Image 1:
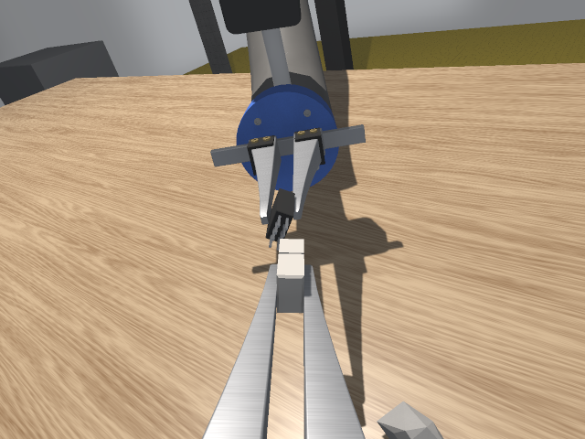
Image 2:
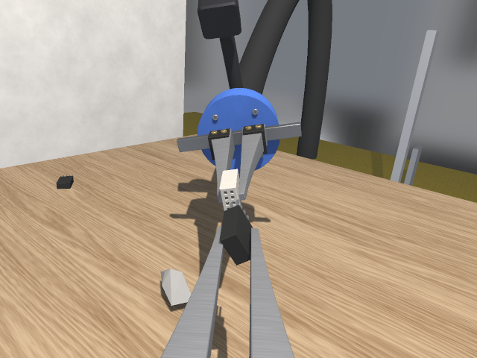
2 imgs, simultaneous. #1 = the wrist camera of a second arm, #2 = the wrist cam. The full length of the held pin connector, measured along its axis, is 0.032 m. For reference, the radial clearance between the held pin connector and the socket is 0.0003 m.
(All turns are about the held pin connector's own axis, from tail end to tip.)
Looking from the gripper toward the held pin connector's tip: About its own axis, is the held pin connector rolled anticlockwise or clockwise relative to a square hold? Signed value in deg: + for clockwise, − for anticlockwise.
-30
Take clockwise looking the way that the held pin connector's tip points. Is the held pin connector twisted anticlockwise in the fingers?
Yes
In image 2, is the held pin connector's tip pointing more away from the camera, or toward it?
Away
